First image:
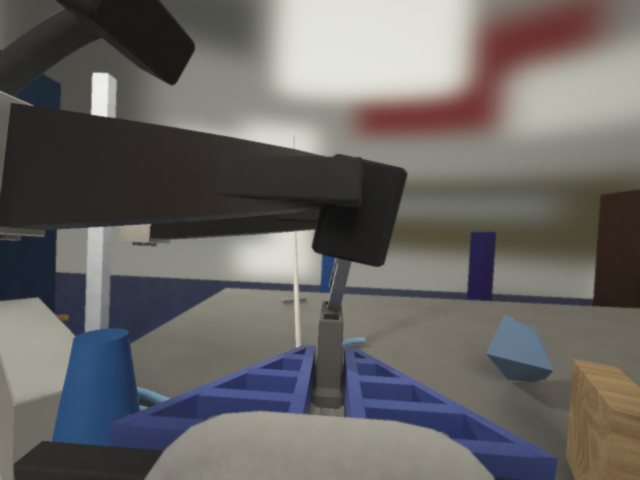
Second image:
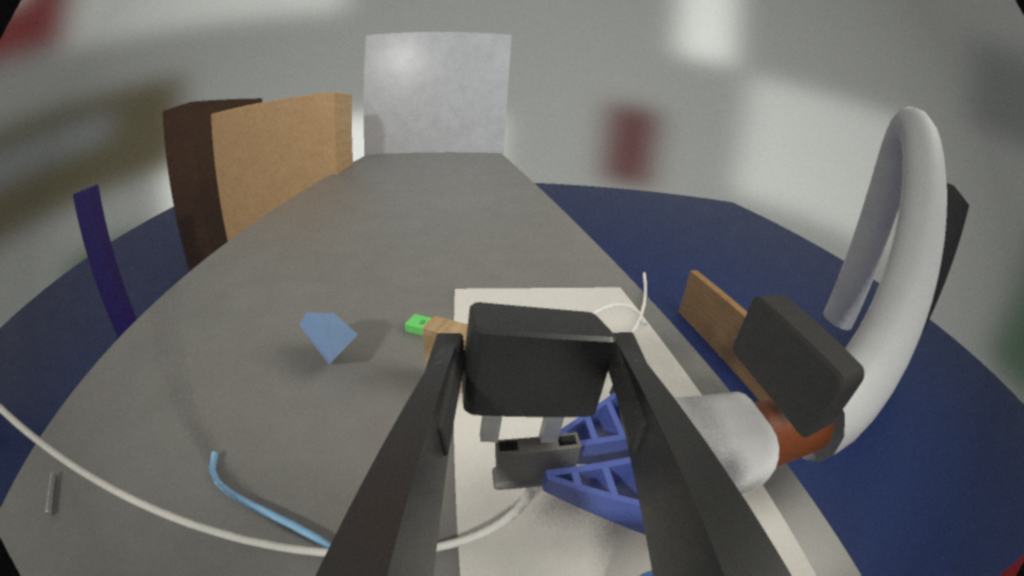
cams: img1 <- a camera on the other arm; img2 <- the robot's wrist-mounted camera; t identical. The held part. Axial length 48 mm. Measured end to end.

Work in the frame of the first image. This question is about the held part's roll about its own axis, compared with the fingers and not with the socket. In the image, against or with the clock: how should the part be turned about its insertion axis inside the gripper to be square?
with the clock
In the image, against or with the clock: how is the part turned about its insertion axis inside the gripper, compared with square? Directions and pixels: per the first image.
against the clock
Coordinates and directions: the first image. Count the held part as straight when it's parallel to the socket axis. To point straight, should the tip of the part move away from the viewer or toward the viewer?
toward
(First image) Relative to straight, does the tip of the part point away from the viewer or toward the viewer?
away
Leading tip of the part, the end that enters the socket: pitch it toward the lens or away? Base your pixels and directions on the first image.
Toward the lens
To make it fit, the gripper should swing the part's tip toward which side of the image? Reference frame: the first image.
Right
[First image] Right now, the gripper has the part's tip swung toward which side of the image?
Left
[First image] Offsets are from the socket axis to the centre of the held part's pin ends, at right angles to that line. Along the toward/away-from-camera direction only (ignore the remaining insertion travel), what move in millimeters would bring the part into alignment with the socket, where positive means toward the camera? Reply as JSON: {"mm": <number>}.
{"mm": 7}
